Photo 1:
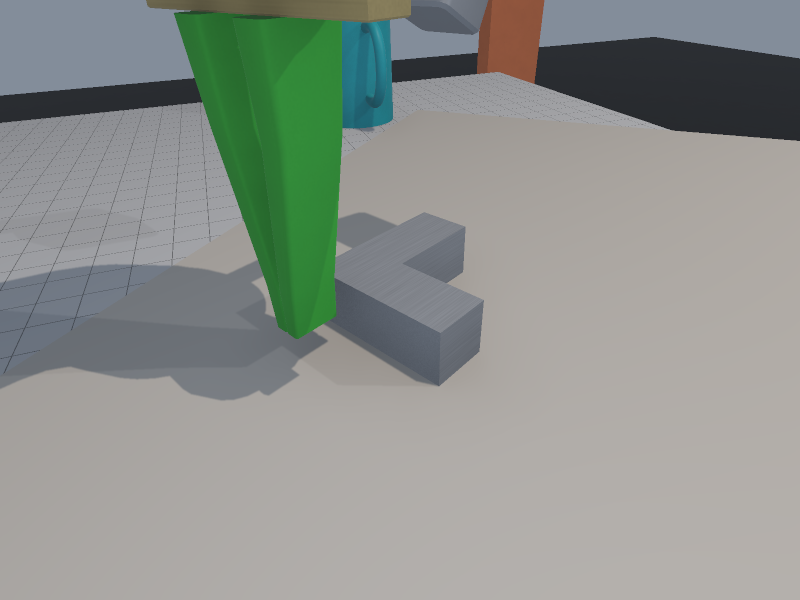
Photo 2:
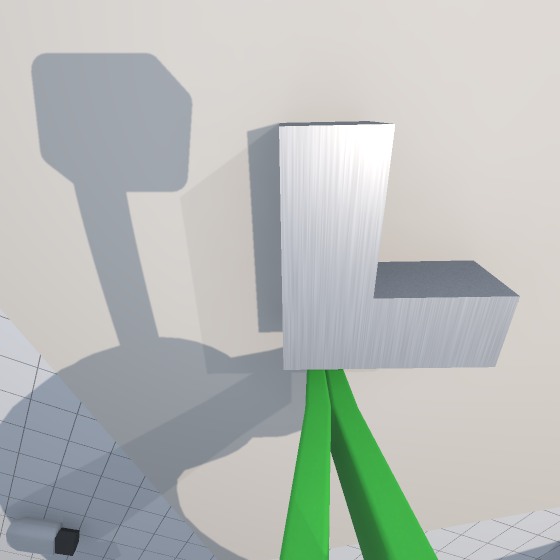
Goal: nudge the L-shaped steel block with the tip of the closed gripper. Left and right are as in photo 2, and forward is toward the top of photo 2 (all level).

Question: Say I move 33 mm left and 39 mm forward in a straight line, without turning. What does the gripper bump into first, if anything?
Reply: The L-shaped steel block
